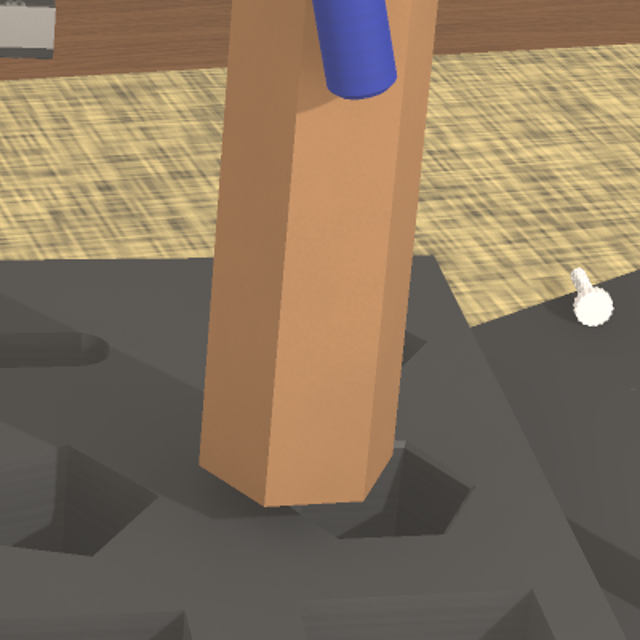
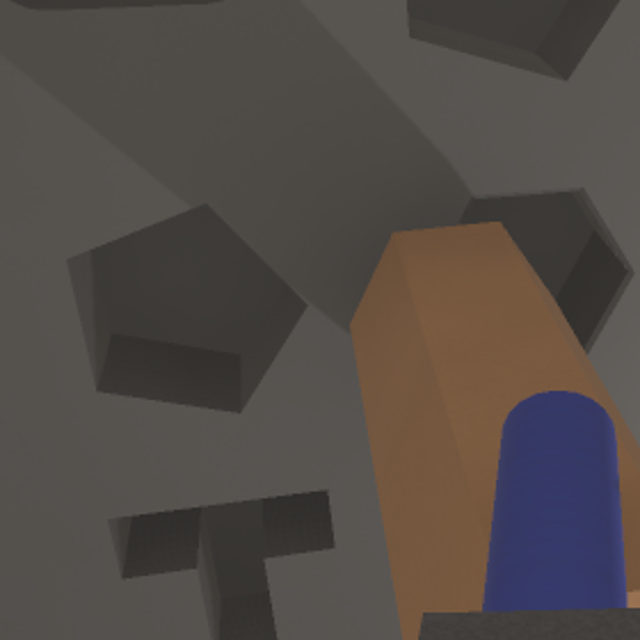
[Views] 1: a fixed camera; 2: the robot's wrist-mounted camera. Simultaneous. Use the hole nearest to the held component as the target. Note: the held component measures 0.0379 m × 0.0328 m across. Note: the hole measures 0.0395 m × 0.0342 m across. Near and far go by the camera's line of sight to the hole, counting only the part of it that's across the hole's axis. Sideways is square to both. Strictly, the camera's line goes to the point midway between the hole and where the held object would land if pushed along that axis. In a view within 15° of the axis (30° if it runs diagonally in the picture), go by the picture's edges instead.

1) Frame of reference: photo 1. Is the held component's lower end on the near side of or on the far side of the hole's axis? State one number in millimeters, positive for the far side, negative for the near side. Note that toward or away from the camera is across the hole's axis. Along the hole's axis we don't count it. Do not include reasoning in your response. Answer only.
-5
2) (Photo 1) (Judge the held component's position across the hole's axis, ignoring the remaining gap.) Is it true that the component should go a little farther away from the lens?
Yes
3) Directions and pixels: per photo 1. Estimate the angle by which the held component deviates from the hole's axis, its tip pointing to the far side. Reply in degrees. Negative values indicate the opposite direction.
0
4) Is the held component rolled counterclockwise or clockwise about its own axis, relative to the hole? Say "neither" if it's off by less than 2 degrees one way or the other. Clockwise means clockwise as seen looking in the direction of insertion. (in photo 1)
neither
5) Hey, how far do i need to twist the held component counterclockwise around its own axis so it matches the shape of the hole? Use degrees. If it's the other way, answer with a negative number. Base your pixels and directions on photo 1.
-1
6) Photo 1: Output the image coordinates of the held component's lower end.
(296, 459)
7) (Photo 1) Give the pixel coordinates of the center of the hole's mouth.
(373, 488)
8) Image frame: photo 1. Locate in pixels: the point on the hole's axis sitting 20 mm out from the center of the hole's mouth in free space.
(383, 397)
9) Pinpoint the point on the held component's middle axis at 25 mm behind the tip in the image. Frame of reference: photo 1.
(306, 344)
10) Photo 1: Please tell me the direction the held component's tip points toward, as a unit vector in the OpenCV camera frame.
[-0.12, 0.92, 0.36]
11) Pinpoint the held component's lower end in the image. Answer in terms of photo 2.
(454, 311)
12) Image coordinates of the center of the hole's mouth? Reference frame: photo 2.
(530, 283)
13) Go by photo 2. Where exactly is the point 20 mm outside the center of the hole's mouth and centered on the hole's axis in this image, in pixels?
(554, 324)
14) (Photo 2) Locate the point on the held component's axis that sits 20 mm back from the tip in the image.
(471, 358)
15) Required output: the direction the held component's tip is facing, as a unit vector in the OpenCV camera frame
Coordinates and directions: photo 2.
[-0.24, -0.46, 0.85]
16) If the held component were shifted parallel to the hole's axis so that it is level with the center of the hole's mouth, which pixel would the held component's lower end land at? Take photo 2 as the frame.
(448, 296)
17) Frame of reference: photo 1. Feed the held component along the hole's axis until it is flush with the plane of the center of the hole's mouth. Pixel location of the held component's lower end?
(293, 494)
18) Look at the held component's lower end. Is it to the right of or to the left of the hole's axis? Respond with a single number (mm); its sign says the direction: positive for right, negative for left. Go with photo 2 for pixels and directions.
-15
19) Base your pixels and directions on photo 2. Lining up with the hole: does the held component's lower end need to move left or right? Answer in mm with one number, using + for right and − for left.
15
